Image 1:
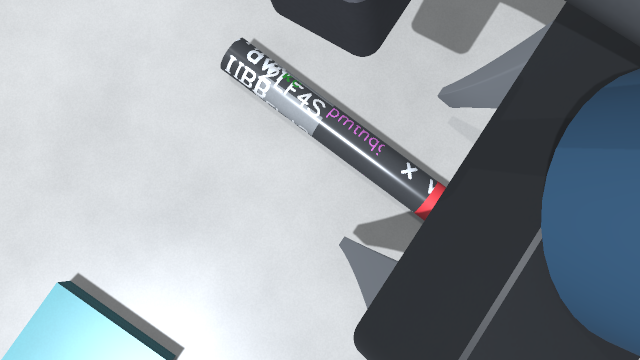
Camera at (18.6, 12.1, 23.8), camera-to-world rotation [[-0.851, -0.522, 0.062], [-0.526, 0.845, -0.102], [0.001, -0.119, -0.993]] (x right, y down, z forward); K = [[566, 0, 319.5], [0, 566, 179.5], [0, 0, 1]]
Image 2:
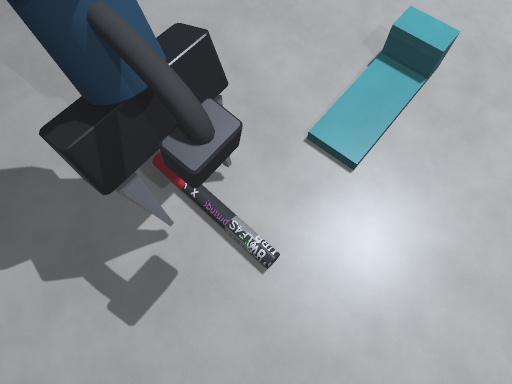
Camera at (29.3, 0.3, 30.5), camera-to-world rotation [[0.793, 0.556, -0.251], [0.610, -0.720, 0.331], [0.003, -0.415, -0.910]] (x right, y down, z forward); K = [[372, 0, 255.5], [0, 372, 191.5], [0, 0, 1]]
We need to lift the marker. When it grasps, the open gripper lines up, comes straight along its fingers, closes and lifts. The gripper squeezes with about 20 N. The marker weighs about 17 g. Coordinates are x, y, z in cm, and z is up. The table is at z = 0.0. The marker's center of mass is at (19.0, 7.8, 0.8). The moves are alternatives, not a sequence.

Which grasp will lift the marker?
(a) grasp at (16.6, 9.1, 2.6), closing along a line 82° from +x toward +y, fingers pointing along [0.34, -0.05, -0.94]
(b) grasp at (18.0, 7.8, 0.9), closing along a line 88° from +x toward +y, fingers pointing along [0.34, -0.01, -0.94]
(b)
